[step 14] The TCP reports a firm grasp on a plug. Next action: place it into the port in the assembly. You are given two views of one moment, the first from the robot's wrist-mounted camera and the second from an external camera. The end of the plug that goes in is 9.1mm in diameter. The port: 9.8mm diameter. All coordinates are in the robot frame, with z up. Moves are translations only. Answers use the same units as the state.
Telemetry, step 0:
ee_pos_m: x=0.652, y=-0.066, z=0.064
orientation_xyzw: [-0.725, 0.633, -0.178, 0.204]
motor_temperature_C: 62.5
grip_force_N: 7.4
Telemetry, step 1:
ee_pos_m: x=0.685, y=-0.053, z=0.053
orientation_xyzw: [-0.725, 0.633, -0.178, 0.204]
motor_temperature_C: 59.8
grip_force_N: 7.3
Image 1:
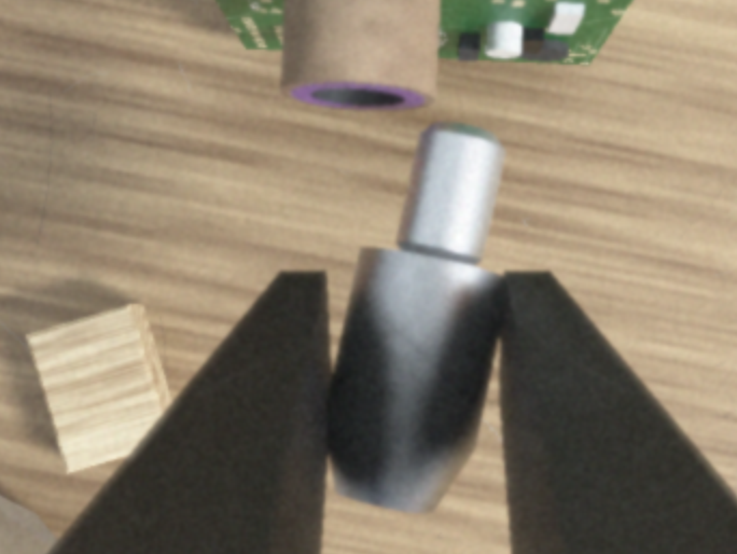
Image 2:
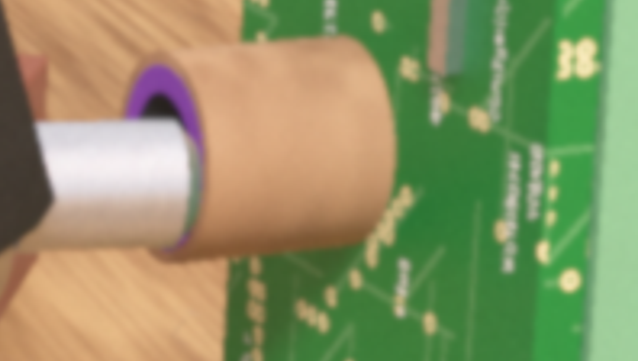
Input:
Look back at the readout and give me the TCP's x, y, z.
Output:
x=0.685, y=-0.053, z=0.053
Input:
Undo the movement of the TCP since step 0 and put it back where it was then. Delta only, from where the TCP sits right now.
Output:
x=-0.033, y=-0.013, z=0.011
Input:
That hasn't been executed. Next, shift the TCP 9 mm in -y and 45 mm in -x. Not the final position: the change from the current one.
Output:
x=-0.045, y=-0.009, z=0.000
